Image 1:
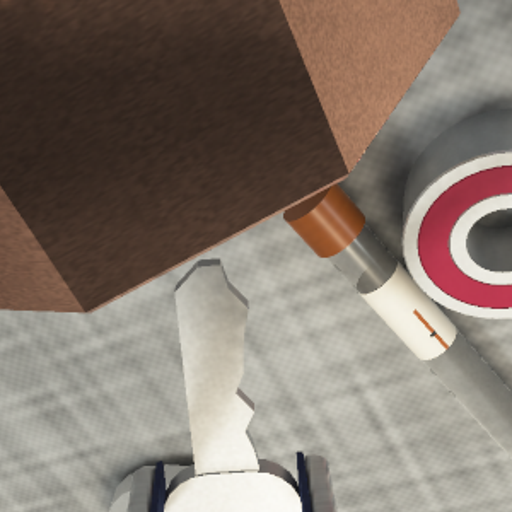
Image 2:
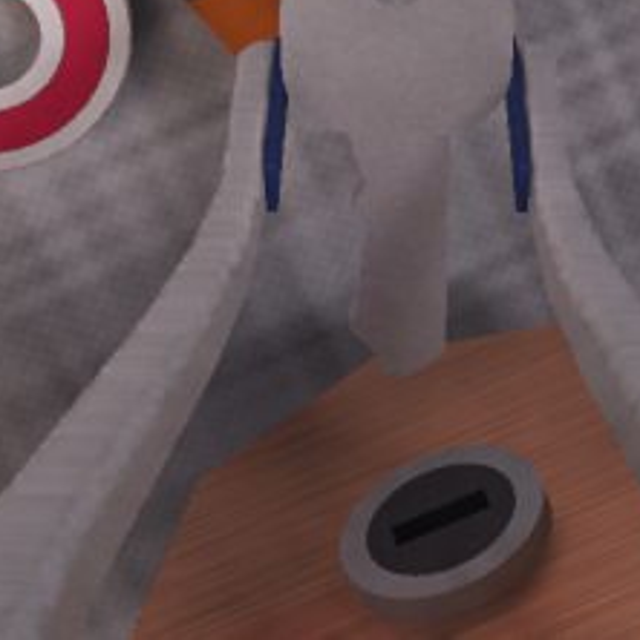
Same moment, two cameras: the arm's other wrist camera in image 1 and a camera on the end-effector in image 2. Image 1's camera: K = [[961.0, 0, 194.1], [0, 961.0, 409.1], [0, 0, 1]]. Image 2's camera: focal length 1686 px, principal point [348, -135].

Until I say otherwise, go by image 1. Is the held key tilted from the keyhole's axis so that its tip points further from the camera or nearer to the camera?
Further
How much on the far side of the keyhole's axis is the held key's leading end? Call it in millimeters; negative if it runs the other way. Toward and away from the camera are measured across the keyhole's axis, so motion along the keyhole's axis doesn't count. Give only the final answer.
3.2
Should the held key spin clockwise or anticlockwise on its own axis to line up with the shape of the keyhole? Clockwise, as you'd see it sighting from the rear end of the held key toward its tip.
Anticlockwise
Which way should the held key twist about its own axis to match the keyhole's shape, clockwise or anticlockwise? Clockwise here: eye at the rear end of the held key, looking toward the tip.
Anticlockwise
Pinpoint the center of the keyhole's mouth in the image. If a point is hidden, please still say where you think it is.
[159, 166]
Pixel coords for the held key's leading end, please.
[209, 262]
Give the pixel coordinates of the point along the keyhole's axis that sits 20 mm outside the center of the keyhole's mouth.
[234, 305]
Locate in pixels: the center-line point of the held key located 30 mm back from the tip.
[229, 474]
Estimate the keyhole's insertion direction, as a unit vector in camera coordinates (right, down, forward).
[-0.43, -0.68, -0.59]
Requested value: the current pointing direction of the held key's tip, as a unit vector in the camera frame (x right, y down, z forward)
[-0.10, -0.88, -0.46]
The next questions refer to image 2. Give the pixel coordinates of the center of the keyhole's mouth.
[440, 517]
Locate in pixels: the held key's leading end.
[396, 364]
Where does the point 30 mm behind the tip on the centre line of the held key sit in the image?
[396, 110]
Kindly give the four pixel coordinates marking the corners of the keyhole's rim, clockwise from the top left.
[391, 527], [483, 488], [490, 507], [396, 547]
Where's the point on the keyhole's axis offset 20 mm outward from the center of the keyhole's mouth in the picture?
[367, 342]
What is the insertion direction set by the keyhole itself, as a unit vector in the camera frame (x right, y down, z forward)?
[0.34, 0.90, 0.26]
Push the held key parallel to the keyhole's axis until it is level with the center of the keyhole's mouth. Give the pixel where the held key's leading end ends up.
[449, 493]
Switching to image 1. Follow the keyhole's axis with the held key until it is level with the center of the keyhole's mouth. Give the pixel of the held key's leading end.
[152, 157]
